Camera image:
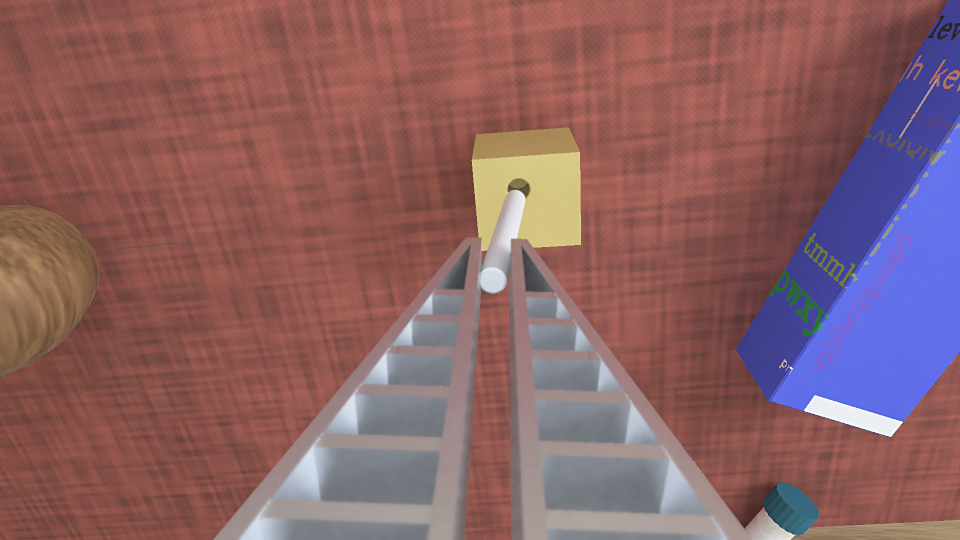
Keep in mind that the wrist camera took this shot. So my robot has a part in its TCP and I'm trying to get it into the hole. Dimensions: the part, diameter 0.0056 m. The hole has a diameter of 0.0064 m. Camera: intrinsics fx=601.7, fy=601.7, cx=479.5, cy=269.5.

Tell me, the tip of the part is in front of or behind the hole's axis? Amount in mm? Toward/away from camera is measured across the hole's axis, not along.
In front, 0.1 mm
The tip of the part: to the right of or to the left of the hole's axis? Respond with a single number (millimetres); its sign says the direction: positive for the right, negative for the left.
-1.1
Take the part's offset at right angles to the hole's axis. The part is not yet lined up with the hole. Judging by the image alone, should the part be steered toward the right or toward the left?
Toward the right
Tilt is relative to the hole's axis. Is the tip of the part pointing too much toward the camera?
No
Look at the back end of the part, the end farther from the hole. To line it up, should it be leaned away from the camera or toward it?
Away
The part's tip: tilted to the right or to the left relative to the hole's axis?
Right
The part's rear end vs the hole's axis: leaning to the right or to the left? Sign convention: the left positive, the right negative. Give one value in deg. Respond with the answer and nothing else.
6
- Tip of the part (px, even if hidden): (515, 199)
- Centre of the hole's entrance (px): (518, 189)
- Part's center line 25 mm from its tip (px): (506, 229)
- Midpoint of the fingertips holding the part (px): (495, 265)
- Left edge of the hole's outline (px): (507, 190)
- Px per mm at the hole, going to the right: 3.5
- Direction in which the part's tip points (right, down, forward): [0.14, -0.40, 0.91]
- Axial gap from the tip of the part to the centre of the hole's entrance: 8.4 mm
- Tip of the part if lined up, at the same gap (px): (519, 199)
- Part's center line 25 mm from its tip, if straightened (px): (517, 233)
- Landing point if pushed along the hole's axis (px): (514, 189)
